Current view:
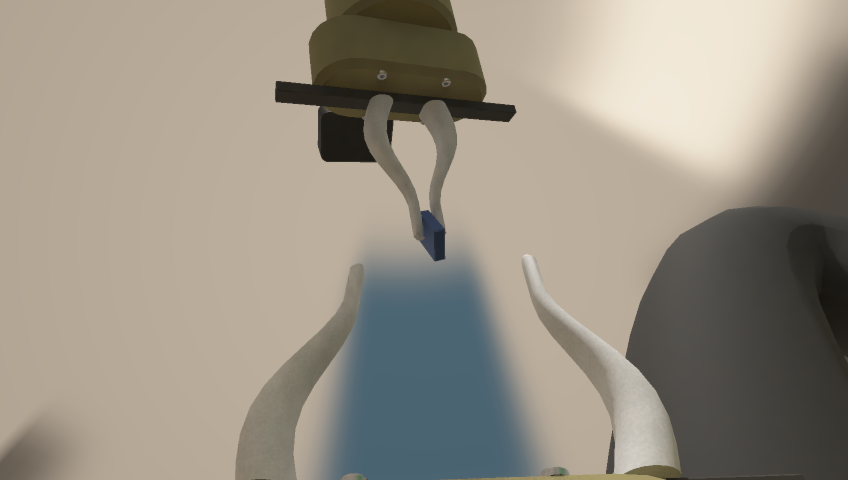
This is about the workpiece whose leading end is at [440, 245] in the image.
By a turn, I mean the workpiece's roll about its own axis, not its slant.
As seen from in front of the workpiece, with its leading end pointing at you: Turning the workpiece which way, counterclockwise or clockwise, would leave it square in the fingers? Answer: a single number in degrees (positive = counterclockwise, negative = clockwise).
-11
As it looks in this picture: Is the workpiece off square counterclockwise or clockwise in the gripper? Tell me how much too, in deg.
11 deg counterclockwise
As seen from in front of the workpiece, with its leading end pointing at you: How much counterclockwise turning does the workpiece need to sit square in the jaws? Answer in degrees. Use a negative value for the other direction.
-11
